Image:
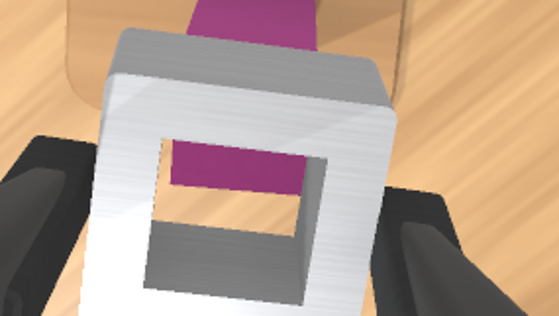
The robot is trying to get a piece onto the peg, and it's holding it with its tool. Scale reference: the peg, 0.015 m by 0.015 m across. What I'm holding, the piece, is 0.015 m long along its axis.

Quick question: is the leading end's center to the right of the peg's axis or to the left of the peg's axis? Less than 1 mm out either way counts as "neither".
neither

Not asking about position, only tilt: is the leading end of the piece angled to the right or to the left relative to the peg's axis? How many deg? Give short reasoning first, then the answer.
Leading end at (233, 162)
10 mm back along its center line: (233, 202)
If it were straight, that would be at (227, 200)
The difference has a component of 6.7 px to the right
At about 10.25 px/mm, that's 6.7 / 10.25 = 0.7 mm
Its back end leans asin(0.7 / 10) = 4° that way, so its leading end points to the left
So: left, 4 degrees

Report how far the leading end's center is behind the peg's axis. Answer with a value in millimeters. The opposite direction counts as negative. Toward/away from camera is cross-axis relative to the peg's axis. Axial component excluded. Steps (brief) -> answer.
Leading end at (233, 162), peg at (242, 126)
Gap along the axis ≈ 4.1 mm
Pushed straight on, it lands at (235, 148)
Its miss has a component of 22.6 px away from the viewer
Scale that way ≈ 8.64 px/mm
Offset = 22.6 / 8.64 = 2.6 mm
So: 2.6

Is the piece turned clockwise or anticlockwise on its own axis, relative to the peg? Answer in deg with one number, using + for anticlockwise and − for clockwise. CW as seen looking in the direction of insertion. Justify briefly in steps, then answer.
Across its leading end, its midline runs from (106, 147) to (357, 177)
Matched to the peg, that would run from (105, 154) to (358, 170)
So it's rolled about 4° clockwise
So: -4

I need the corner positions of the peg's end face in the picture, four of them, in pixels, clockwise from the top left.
(178, 54), (317, 66), (305, 196), (169, 184)

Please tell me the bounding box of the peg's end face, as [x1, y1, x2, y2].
[169, 54, 317, 196]

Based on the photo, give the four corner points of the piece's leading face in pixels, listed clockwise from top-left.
(120, 25), (379, 58), (337, 289), (93, 261)

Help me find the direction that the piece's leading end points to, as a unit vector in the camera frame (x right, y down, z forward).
[-0.04, -0.29, 0.96]
